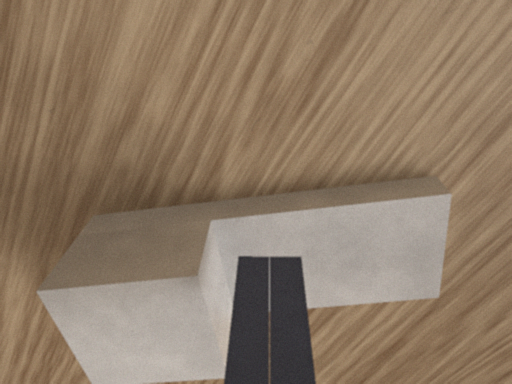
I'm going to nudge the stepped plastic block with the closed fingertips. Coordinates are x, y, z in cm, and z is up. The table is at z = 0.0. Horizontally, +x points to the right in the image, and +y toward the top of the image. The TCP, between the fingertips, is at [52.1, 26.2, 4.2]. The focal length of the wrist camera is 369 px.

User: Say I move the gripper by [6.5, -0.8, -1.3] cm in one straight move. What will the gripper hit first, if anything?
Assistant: Nothing
